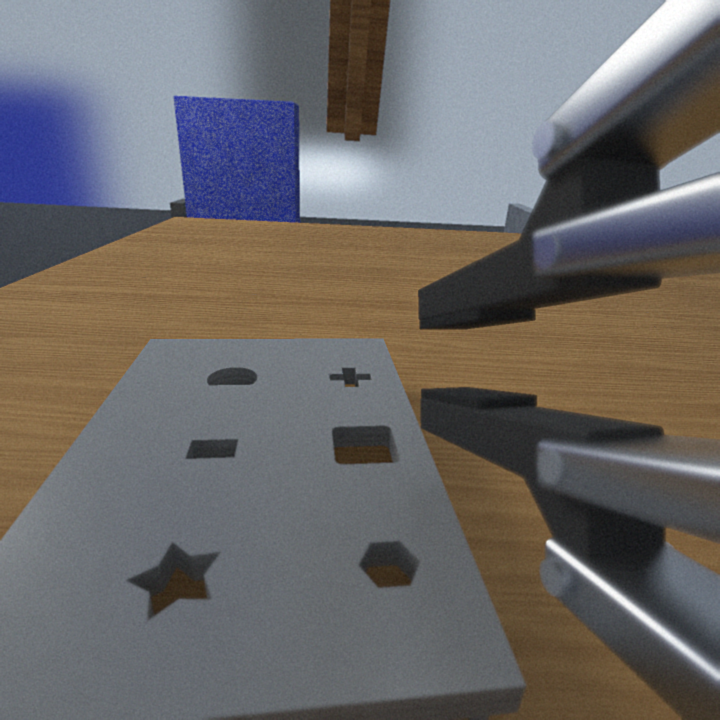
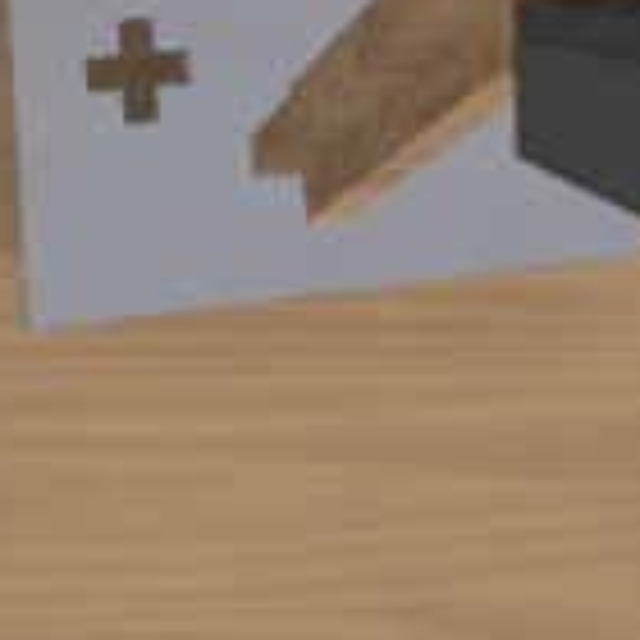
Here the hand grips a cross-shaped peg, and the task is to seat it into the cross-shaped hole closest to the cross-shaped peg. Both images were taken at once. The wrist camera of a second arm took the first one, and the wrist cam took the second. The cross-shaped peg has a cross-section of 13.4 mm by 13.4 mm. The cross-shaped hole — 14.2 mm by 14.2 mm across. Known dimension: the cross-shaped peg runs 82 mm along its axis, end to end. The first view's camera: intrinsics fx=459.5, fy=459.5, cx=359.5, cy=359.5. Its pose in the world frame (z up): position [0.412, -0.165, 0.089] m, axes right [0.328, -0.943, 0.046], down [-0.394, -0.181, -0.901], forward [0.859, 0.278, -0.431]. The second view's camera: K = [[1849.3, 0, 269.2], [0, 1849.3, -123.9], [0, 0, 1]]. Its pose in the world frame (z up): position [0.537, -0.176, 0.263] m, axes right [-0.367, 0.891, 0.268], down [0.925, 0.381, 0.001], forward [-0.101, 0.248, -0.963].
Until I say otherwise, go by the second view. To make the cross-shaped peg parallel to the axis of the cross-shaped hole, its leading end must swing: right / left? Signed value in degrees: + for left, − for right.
1
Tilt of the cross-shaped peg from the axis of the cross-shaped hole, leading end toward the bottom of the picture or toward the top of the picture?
Down
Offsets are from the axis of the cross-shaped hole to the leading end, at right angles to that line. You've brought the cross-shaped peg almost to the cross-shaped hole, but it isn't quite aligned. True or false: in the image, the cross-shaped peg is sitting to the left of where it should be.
False
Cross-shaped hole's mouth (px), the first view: (350, 376)
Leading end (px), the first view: (351, 131)
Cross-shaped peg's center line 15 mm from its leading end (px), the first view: (355, 67)
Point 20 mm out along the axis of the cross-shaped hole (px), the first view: (352, 321)
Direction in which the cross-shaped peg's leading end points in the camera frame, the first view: [-0.08, 0.68, 0.73]
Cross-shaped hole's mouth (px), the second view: (137, 70)
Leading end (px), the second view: (318, 153)
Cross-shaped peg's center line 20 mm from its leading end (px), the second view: (376, 100)
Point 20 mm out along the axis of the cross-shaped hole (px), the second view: (169, 87)
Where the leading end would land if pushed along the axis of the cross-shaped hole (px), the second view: (156, 73)
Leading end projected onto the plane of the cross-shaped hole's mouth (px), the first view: (343, 376)
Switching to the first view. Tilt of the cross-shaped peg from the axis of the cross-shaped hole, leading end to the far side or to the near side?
Far side
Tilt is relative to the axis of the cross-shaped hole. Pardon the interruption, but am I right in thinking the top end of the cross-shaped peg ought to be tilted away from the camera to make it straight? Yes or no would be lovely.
Yes
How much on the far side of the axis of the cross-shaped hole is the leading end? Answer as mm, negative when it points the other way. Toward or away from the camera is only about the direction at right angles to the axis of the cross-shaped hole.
0.3
